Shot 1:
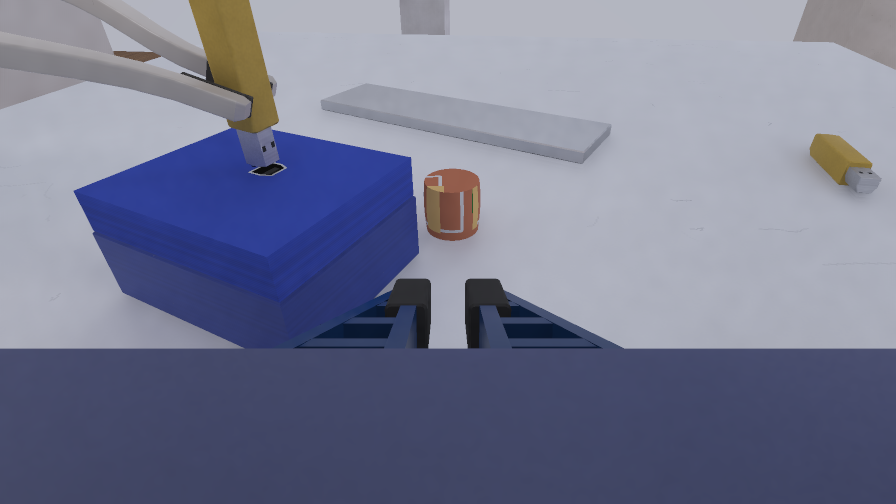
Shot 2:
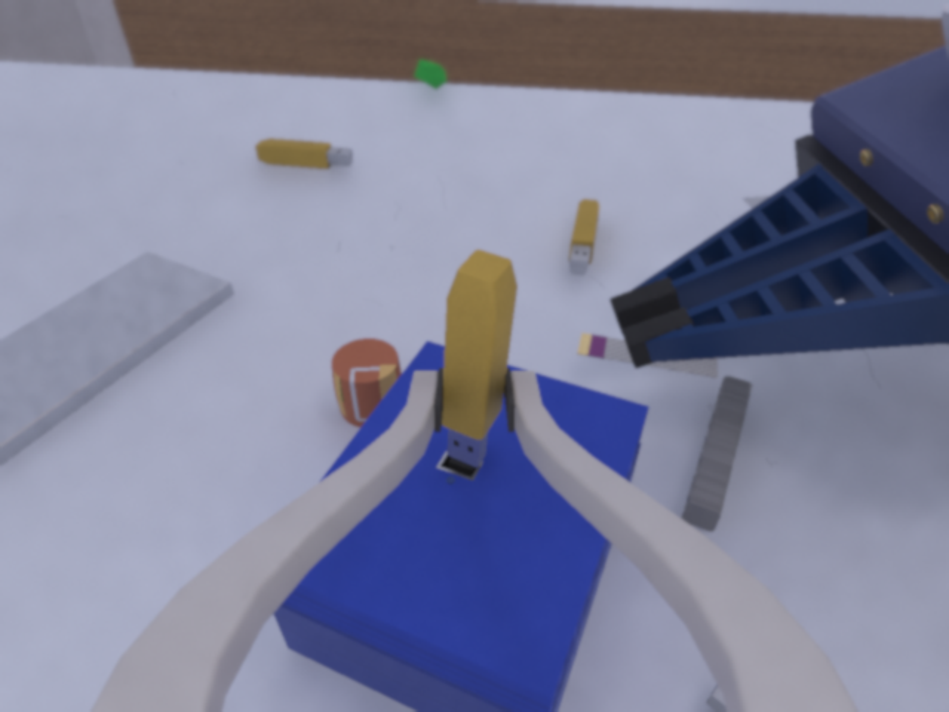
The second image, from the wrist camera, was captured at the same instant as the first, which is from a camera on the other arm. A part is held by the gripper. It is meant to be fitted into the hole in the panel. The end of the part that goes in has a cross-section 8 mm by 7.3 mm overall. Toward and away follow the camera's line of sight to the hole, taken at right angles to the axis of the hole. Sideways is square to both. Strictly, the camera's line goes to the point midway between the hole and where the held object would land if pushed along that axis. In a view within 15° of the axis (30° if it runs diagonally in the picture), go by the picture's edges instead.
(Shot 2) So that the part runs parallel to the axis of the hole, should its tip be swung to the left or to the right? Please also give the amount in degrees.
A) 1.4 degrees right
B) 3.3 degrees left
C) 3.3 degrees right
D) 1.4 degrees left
C
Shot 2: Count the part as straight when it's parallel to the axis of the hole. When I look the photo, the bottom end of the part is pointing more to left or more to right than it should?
left
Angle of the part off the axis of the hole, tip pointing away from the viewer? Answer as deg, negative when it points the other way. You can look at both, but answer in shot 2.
0.3
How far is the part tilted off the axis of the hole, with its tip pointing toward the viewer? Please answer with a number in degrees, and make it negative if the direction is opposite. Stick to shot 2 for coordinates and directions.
-0.3
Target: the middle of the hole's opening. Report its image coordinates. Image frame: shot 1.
(269, 169)
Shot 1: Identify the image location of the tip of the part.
(264, 161)
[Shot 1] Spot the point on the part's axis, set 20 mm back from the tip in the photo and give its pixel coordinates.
(247, 98)
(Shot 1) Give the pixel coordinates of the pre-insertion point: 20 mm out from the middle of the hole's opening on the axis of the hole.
(254, 107)
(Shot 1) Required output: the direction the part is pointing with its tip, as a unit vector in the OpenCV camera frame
[0.03, 0.79, 0.61]
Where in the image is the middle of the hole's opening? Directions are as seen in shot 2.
(462, 460)
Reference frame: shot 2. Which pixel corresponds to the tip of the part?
(469, 451)
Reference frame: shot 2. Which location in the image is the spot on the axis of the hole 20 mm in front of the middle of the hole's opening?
(461, 402)
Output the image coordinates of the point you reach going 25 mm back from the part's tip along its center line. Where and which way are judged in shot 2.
(475, 375)
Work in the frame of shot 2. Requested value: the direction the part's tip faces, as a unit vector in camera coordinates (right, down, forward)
[-0.06, 0.74, 0.67]
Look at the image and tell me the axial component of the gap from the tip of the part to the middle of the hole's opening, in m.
0.0035
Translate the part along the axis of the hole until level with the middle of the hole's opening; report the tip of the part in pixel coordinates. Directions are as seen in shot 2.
(469, 460)
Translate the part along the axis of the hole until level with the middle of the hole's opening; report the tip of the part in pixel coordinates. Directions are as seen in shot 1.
(267, 171)
